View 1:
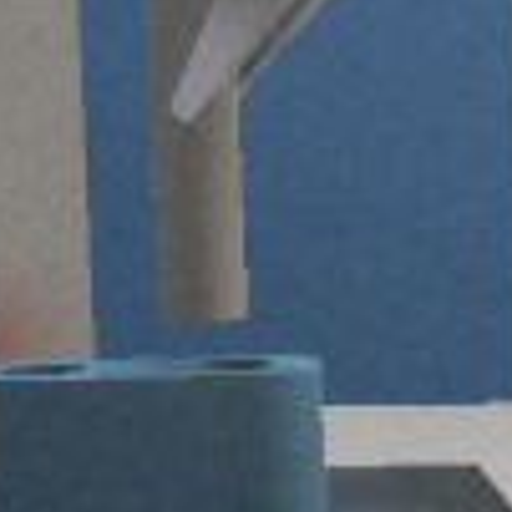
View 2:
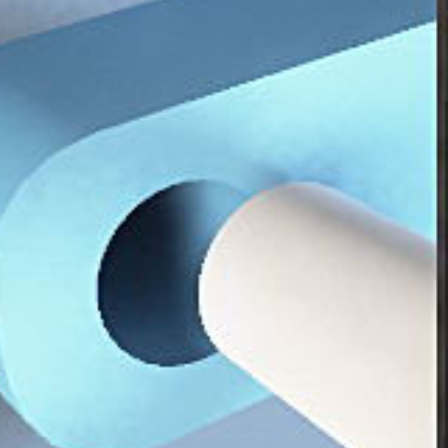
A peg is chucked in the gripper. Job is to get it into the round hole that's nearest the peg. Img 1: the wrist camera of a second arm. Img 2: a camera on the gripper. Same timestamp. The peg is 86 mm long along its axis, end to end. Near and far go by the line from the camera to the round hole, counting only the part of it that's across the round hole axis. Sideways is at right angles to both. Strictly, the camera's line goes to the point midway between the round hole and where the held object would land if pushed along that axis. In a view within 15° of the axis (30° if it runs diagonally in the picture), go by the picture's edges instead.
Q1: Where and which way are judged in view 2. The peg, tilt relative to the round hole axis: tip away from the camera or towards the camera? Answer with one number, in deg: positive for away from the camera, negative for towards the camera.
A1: 0
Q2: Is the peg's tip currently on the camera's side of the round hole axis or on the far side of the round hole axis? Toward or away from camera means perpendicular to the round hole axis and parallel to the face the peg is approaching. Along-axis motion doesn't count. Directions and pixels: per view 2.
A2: far side
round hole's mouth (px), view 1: [229, 365]
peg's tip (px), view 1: [203, 318]
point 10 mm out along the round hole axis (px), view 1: [227, 311]
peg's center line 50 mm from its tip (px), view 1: [191, 48]
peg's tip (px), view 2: [287, 276]
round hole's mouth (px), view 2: [188, 274]
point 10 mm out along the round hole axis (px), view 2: [248, 316]
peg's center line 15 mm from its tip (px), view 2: [395, 345]
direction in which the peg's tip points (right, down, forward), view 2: [-0.59, -0.27, 0.76]
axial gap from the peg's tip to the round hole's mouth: 9 mm
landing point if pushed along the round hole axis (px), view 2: [232, 241]
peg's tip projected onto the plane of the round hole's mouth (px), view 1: [206, 366]
